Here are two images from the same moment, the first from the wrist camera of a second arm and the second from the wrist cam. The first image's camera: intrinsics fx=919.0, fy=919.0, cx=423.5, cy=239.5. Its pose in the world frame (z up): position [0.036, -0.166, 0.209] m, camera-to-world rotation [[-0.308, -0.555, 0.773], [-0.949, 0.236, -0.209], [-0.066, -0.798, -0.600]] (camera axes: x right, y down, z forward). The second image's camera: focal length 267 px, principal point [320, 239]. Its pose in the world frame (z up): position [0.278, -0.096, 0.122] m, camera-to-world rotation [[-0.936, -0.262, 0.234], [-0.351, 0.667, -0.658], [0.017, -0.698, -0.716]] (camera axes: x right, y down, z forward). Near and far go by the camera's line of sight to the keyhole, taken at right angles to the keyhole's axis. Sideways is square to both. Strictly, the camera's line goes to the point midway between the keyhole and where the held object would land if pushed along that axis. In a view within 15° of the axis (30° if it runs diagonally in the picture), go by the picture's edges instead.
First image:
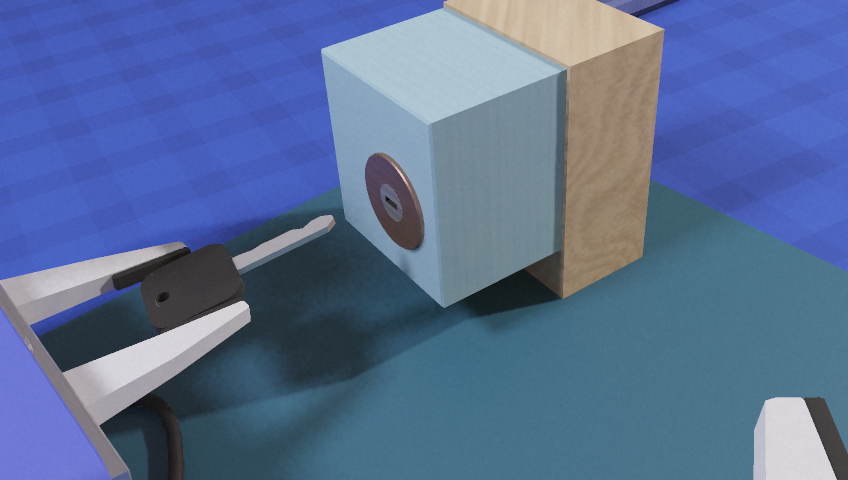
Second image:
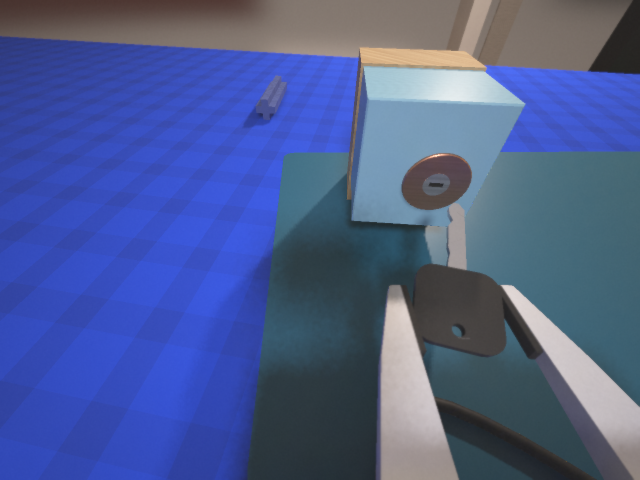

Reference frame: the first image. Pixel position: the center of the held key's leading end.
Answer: [333, 218]
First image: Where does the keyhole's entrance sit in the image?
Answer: [391, 202]
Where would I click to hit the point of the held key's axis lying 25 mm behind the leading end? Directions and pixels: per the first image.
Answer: [255, 256]
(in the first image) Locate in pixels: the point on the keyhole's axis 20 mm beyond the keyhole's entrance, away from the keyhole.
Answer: [334, 227]
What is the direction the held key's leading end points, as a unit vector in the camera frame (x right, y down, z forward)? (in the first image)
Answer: [0.88, -0.44, 0.16]
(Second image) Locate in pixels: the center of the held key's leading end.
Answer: [454, 204]
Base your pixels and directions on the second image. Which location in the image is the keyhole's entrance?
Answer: [435, 184]
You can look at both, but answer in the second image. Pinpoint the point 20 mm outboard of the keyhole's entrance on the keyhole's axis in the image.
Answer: [446, 211]
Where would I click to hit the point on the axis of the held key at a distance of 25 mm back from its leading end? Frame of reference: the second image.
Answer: [455, 255]
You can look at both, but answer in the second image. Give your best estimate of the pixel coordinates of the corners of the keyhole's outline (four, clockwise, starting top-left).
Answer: [429, 182], [443, 183], [442, 187], [428, 186]
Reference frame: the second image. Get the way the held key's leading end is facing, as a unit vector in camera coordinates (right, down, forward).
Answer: [0.25, -0.81, 0.53]
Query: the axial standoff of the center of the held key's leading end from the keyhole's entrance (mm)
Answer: 20.8 mm
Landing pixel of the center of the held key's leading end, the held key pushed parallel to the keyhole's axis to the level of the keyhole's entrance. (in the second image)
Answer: [442, 177]
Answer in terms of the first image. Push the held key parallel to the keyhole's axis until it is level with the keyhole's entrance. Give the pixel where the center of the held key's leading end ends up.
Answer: [393, 193]
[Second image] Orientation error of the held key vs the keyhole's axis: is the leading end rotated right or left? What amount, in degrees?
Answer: right, 15°
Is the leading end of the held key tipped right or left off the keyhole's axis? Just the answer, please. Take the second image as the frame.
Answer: right
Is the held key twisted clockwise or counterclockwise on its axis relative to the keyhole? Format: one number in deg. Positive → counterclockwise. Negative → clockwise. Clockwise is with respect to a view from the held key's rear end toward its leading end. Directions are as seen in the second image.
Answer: 1
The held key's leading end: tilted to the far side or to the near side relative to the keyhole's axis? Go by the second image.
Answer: near side
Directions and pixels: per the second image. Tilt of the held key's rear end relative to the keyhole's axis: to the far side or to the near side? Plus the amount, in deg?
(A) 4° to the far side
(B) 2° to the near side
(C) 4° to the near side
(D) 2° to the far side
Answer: A
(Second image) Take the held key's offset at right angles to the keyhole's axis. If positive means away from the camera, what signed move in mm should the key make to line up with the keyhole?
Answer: +2.6 mm
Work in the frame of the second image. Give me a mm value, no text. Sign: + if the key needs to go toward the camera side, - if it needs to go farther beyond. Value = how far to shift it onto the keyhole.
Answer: -2.6
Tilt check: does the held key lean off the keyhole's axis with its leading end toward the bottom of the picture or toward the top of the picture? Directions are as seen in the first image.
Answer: up
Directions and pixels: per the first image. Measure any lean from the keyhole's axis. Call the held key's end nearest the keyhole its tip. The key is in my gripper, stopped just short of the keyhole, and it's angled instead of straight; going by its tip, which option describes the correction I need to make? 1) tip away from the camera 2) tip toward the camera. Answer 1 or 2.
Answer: 1
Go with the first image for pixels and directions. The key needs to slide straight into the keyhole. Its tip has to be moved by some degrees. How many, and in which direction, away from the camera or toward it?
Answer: 15 degrees, away from the camera.
